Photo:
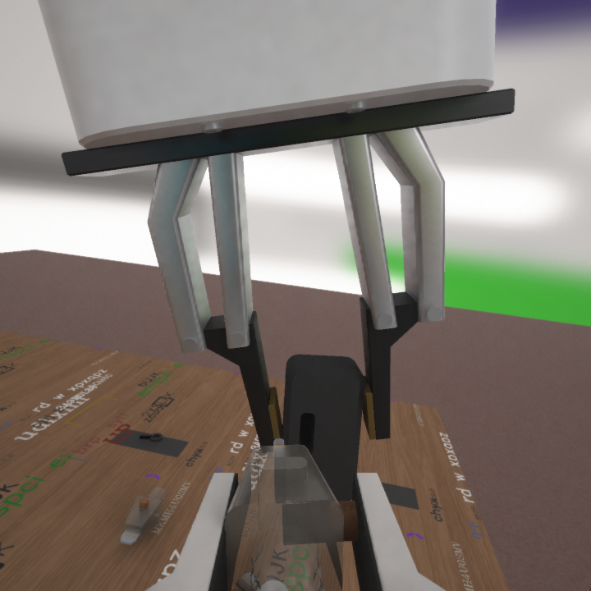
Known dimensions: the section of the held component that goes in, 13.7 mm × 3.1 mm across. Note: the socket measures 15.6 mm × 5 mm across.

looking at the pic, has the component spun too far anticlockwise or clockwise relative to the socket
anticlockwise
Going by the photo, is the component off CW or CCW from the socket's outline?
It's off 3° CCW.
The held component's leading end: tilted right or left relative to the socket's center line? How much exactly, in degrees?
3° left
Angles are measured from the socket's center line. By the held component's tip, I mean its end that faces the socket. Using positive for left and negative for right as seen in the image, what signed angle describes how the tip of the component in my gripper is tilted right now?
3°
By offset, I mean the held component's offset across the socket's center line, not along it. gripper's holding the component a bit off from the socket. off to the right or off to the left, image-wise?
to the left
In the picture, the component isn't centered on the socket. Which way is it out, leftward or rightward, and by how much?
Leftward, 9 mm
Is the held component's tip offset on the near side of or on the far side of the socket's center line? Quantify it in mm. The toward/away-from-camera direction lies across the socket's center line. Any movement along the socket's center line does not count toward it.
1 mm to the near side
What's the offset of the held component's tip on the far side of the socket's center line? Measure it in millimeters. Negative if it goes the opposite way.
-1
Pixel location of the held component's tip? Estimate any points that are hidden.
[278, 453]
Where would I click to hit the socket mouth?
[306, 434]
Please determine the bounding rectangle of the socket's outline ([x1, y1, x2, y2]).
[298, 412, 315, 455]
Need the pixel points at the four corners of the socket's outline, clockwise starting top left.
[300, 412], [315, 413], [312, 455], [298, 455]
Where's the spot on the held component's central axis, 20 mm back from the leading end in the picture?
[281, 496]
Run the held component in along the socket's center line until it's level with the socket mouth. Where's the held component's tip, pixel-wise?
[279, 432]
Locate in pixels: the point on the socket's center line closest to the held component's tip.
[309, 454]
